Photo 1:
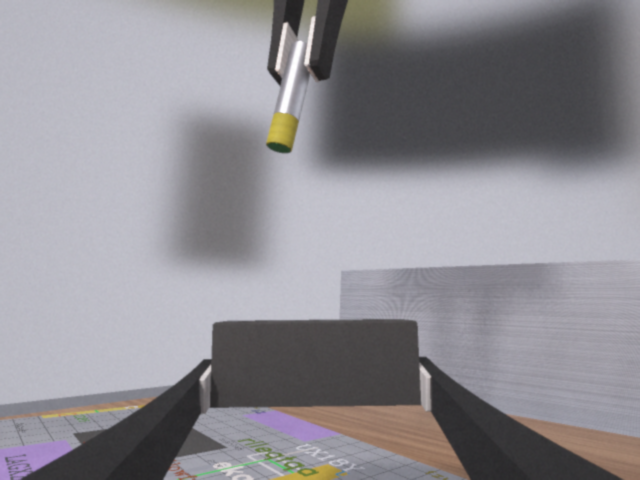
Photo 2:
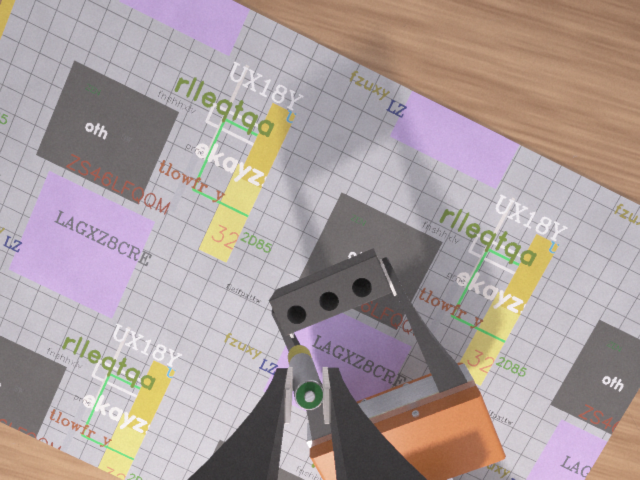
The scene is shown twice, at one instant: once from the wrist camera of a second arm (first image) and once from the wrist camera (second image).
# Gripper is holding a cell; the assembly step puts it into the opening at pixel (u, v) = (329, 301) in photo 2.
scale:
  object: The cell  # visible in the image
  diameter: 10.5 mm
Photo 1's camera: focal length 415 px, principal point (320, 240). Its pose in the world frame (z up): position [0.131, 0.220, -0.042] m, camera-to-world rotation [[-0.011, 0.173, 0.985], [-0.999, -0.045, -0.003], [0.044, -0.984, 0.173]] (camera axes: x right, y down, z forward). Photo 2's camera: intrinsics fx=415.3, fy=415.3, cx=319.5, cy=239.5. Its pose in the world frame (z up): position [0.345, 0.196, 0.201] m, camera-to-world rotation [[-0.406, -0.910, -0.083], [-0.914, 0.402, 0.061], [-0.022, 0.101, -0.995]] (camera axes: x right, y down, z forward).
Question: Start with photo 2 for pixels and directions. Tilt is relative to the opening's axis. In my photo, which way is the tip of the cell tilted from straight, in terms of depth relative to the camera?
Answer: Away from the camera
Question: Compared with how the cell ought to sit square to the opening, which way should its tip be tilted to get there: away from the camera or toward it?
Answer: Toward it
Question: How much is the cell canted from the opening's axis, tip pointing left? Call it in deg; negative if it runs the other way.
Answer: 10
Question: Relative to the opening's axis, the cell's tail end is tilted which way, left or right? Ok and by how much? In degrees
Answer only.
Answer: right, 10°
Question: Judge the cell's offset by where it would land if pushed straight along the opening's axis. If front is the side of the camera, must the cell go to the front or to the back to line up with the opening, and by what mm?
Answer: To the front, 8.8 mm.
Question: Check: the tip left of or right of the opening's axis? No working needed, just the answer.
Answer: left
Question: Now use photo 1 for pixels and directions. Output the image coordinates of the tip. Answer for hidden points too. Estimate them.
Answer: (278, 148)
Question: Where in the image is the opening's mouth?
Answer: (310, 320)
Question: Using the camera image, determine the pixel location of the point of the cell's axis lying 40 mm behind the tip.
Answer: (301, 57)
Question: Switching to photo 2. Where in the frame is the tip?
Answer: (299, 356)
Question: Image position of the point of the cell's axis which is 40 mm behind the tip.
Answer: (308, 391)
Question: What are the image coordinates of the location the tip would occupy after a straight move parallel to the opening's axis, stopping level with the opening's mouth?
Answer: (311, 311)
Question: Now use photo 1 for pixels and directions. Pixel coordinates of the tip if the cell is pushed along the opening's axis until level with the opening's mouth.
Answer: (277, 321)
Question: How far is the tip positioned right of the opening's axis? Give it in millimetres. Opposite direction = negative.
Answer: -12.3
